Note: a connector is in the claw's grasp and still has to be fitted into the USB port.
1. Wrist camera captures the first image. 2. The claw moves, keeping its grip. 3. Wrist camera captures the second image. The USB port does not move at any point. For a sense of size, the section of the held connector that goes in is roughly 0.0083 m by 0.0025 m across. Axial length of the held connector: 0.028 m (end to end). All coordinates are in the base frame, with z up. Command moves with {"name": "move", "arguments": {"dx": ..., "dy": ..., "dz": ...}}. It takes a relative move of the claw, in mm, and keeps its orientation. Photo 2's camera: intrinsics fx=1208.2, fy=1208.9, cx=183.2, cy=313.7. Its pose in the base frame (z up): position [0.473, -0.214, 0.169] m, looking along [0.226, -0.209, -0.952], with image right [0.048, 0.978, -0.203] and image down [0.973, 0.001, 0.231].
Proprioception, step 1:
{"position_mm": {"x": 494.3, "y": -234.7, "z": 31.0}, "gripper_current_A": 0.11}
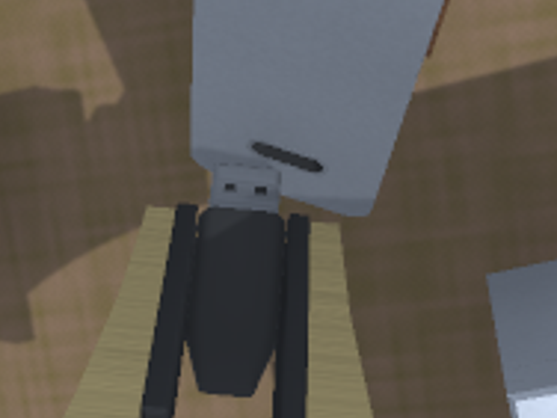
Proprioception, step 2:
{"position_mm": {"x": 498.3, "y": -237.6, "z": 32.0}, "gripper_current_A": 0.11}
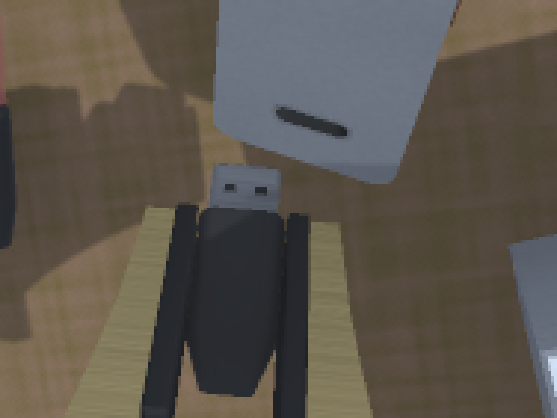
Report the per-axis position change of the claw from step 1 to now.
{"x": 4.0, "y": -2.9, "z": 1.0}
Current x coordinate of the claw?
498.3 mm
